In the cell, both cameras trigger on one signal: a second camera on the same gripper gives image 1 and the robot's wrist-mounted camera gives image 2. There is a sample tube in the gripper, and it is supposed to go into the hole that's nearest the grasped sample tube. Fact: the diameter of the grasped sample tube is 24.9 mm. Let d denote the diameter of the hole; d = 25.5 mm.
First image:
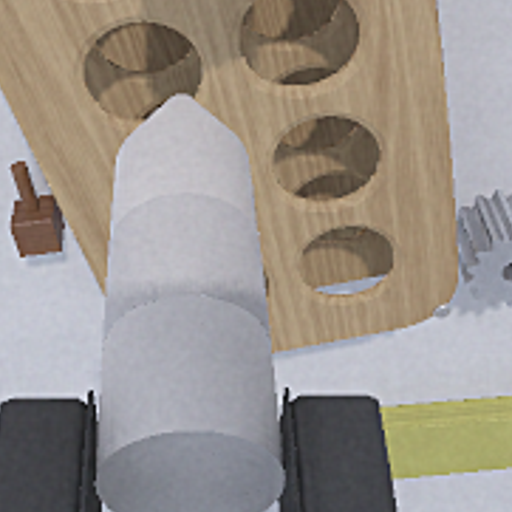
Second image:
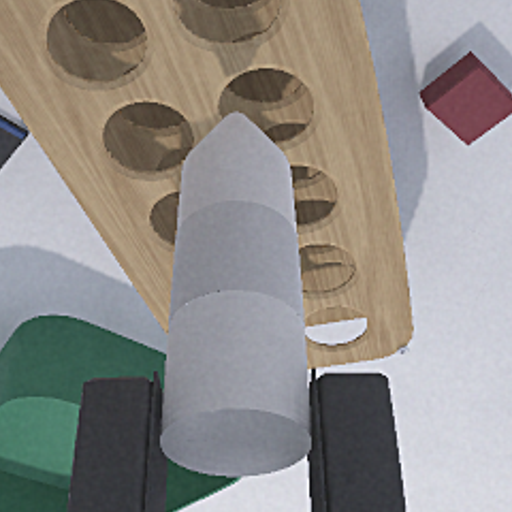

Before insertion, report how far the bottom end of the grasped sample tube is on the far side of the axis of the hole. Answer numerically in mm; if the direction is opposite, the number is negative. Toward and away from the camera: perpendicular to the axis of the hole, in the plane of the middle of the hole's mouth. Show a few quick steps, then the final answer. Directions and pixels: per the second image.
The second image: tip at [236, 122], hole at [266, 110]
The first image: tip at [181, 107], hole at [142, 76]
Let g be the gap along the axis, d the offset away from the second image's camera, and s the offset to the right in the second image
s ≈ -7.9 mm
In the second image it looks 2.6 mm out along the axis: 0.55 g + 0.84 d + 0.03 s = 2.6
In the first image it looks 6.0 mm out along the axis: 0.5 g - 0.86 d + 0.07 s = 6.0
Solving: g = 8.9 mm, d = -2.4 mm
So: -2.4

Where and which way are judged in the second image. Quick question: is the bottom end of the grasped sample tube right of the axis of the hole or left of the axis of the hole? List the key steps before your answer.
Tip at [236, 122], hole at [266, 110]
Gap along the axis ≈ 8.9 mm
Pushed straight in, it lands at [236, 103]
Its miss has a component of 29.9 px left
Scale that way ≈ 3.81 px/mm
Offset = 29.9 / 3.81 = 7.8 mm
So: Left
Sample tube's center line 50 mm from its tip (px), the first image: [185, 272]
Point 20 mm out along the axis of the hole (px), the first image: [140, 127]
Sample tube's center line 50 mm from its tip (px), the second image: [236, 263]
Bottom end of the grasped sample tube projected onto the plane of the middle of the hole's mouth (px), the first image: [180, 85]

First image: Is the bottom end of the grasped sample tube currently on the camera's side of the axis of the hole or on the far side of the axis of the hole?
Far side
